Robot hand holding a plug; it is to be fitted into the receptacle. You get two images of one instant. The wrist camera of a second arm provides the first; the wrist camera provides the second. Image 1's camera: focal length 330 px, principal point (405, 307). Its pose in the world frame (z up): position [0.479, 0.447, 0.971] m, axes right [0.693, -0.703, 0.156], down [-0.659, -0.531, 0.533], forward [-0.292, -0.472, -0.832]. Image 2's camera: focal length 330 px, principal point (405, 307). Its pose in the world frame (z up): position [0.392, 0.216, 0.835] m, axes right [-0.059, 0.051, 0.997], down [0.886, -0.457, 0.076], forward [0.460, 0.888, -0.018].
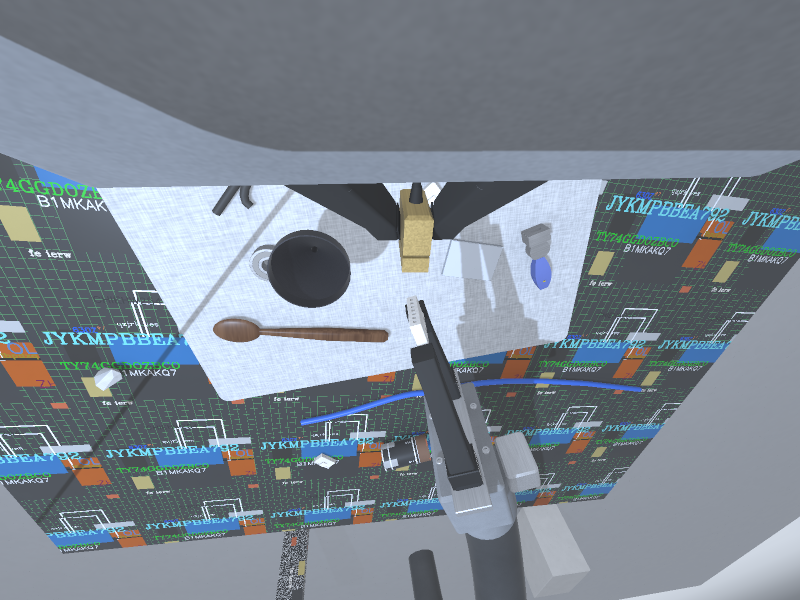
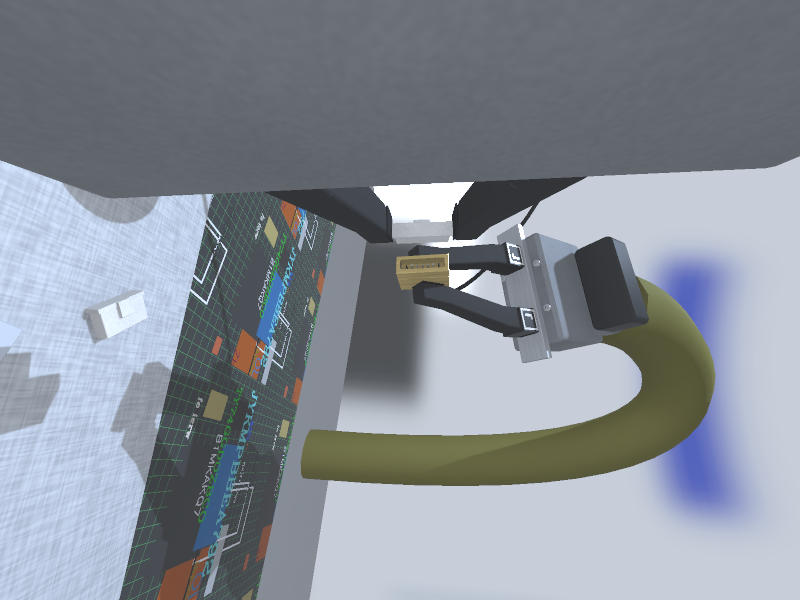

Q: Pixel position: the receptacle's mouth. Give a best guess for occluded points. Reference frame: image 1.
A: (411, 254)
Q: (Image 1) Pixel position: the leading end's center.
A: (413, 310)
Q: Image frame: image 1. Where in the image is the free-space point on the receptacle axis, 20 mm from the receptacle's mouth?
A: (409, 291)
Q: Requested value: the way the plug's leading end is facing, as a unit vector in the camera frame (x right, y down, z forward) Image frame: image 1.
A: [-0.29, -0.76, -0.59]
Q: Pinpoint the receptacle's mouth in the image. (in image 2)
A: (422, 263)
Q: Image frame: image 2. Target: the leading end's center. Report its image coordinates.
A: (422, 237)
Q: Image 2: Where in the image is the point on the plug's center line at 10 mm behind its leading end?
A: (422, 231)
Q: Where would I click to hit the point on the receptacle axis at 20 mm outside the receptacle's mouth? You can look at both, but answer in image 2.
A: (419, 244)
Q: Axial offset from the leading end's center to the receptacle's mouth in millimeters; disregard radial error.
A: 30 mm
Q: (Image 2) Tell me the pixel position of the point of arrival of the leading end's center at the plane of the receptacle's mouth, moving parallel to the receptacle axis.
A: (426, 266)
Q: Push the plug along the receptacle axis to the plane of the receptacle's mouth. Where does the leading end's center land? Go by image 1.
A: (417, 257)
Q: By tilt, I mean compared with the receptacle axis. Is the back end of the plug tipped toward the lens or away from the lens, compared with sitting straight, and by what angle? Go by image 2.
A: Toward the lens, 20.0°
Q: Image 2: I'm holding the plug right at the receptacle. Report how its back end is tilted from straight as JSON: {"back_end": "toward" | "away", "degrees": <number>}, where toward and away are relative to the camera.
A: {"back_end": "toward", "degrees": 20.0}
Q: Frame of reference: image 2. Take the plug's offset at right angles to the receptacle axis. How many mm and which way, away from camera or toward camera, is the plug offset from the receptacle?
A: 2 mm toward the camera.
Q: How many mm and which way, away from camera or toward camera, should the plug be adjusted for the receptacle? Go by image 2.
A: 2 mm away from the camera.
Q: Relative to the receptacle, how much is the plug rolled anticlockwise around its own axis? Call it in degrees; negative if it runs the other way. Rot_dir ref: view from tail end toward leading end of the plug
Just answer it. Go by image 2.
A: -0.5
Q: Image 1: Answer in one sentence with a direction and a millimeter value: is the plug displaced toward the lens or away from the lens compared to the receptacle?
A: It is displaced 2 mm toward the lens.
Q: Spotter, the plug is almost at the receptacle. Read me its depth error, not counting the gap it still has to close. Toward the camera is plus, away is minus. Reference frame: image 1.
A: +2 mm
